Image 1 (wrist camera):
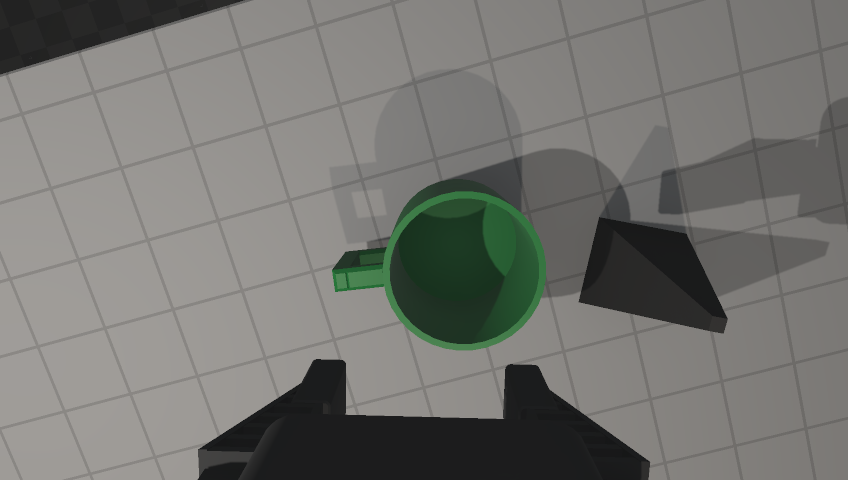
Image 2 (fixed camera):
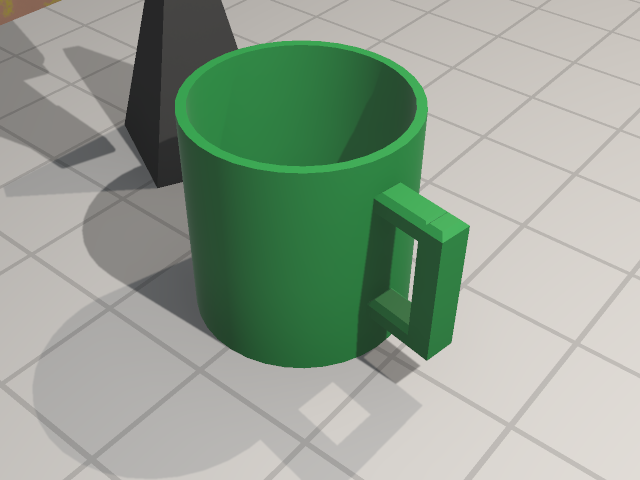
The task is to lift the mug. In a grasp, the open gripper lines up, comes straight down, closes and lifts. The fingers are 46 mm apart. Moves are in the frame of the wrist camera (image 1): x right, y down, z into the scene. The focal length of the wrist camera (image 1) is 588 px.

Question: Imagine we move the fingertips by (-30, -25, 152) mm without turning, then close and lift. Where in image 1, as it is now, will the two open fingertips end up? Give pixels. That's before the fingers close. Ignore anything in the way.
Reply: (328, 273) and (411, 275)

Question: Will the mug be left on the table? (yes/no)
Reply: no

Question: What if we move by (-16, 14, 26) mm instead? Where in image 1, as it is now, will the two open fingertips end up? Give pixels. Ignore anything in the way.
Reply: (310, 409) and (446, 412)

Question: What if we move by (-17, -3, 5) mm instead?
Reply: (290, 371) and (443, 375)

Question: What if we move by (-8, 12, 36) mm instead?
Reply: (337, 395) and (467, 398)
